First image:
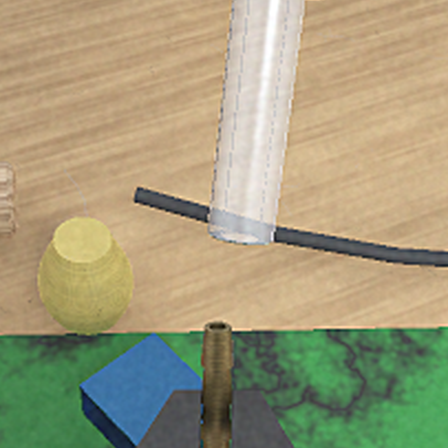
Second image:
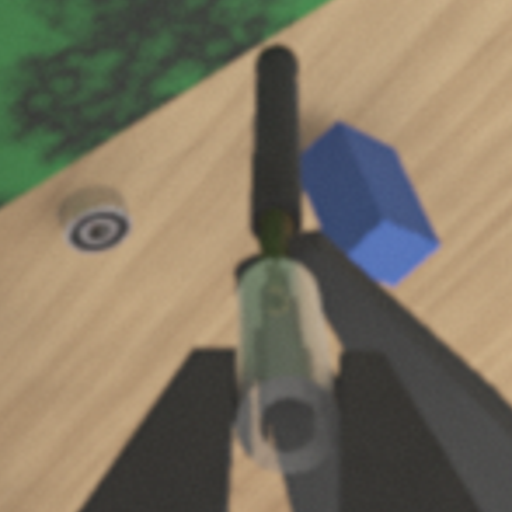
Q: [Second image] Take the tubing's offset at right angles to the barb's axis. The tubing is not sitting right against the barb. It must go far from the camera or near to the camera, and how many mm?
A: Far from the camera, by 6.4 mm.
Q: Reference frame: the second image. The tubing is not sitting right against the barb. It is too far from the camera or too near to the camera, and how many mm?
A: Too near to the camera, by 6.4 mm.
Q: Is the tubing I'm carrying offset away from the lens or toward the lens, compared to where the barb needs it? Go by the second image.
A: It's offset toward the lens.
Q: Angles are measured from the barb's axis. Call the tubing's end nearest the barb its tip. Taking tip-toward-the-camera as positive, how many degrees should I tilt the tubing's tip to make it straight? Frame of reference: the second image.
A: 9 degrees
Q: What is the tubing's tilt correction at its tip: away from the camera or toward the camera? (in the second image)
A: The tip needs 9° toward the camera.
